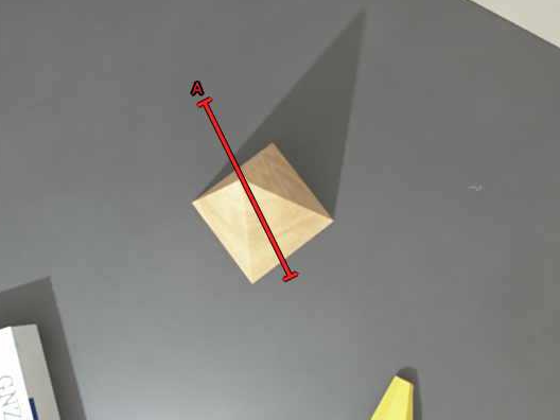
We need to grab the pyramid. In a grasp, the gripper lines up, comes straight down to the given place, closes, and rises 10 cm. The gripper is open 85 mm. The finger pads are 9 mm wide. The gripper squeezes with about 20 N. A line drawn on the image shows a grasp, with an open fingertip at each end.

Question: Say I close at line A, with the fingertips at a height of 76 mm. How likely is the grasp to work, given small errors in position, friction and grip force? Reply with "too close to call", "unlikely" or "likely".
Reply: likely
